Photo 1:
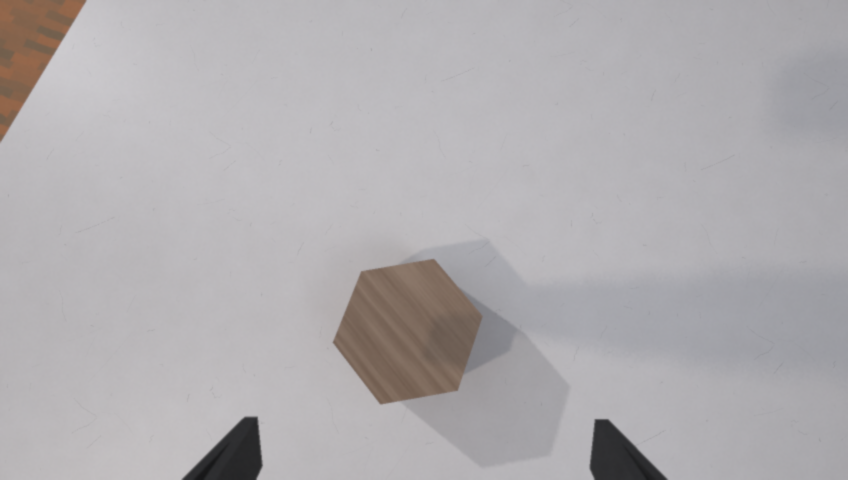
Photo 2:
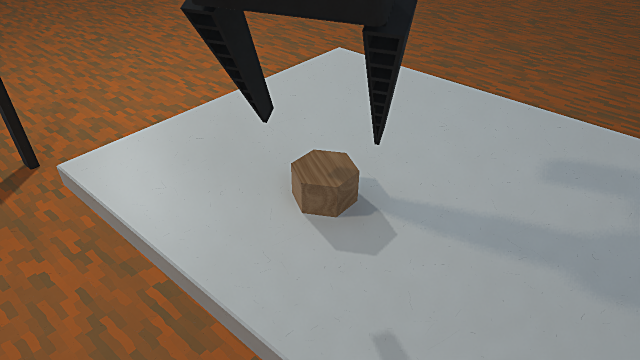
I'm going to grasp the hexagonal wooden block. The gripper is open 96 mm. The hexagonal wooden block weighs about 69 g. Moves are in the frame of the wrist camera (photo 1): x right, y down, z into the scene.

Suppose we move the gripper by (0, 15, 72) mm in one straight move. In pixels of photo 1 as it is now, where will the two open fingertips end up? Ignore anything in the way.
(321, 399) and (531, 400)

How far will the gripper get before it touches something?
All the way

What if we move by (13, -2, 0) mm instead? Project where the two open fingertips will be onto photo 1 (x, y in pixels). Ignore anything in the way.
(306, 435) and (637, 437)

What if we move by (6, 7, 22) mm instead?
(303, 430) and (585, 432)

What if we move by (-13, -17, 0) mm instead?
(216, 381) and (547, 383)
